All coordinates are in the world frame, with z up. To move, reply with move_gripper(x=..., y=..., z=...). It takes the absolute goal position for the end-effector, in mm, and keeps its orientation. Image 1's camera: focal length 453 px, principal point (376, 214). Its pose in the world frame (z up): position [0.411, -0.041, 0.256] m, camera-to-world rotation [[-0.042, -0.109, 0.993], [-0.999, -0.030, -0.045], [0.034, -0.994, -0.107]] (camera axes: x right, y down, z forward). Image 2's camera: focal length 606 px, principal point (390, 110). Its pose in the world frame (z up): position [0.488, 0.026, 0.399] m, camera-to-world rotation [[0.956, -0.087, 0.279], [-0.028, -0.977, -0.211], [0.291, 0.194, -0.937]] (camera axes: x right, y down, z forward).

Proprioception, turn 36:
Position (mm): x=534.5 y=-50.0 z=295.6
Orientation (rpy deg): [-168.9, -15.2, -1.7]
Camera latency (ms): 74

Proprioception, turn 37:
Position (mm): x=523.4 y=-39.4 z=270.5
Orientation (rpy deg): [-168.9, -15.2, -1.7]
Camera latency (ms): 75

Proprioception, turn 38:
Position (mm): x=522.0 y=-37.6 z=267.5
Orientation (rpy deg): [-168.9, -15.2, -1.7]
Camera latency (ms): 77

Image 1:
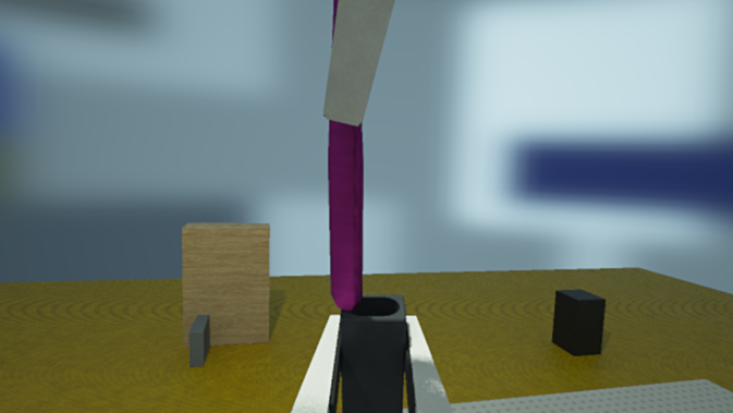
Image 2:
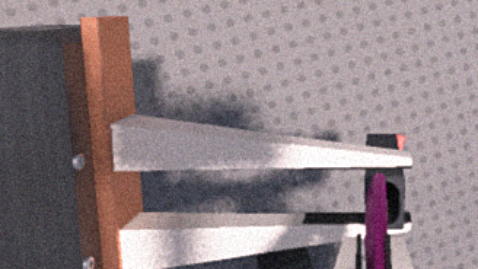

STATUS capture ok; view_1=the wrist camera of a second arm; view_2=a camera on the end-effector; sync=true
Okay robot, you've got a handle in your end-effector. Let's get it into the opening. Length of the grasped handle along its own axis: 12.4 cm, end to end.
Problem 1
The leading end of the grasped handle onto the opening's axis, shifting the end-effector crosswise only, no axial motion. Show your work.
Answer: Now at x=522.0 y=-37.6 z=267.5
Move by x=2.5 y=-7.7 z=0.9
x: 522.0 + 2.5 = 524.5
y: -37.6 - 7.7 = -45.3
z: 267.5 + 0.9 = 268.4
Answer: move_gripper(x=524.5, y=-45.3, z=268.4)
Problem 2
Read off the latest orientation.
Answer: [-168.9, -15.2, -1.7]
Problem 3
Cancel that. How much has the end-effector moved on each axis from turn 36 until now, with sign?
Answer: x=-12.5 y=12.4 z=-28.1
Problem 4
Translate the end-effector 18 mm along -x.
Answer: move_gripper(x=504.0, y=-37.6, z=267.5)
